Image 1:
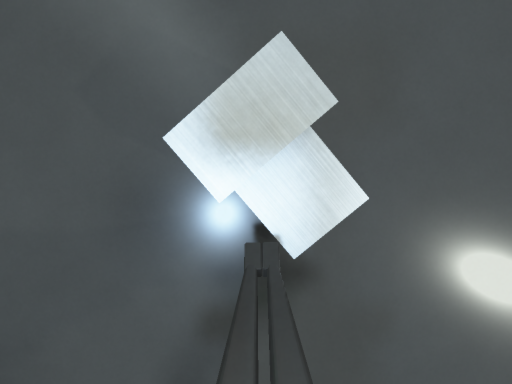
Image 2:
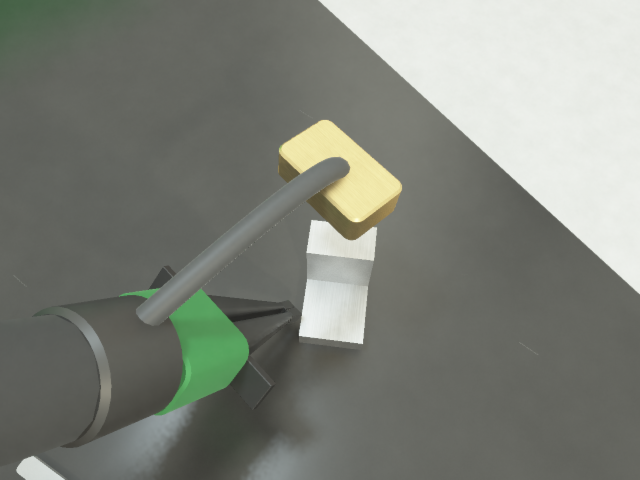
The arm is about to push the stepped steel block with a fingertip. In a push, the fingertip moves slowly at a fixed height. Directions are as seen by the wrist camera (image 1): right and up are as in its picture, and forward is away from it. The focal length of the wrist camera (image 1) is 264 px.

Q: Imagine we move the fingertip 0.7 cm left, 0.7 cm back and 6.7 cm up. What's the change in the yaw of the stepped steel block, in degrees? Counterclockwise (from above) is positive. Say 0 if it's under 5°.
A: -40

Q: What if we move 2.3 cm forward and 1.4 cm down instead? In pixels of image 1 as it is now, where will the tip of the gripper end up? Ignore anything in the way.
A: (260, 261)
